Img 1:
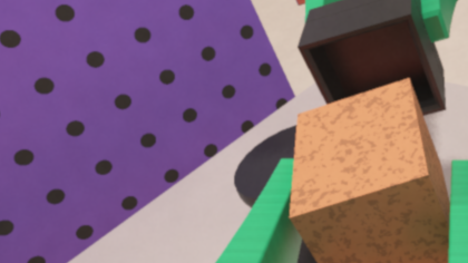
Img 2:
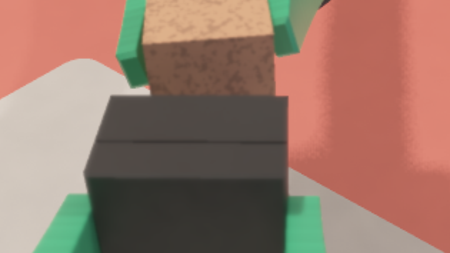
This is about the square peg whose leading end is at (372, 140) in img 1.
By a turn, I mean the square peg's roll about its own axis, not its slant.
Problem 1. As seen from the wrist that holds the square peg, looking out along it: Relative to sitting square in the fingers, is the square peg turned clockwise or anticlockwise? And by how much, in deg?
anticlockwise, 15°

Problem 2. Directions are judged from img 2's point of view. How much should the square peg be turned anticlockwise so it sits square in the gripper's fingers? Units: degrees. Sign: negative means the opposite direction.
15

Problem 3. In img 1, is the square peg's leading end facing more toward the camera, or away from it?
away

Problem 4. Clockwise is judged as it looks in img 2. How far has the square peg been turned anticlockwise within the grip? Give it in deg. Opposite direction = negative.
-15

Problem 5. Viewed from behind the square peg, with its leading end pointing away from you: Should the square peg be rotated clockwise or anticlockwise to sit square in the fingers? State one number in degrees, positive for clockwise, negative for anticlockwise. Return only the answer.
15
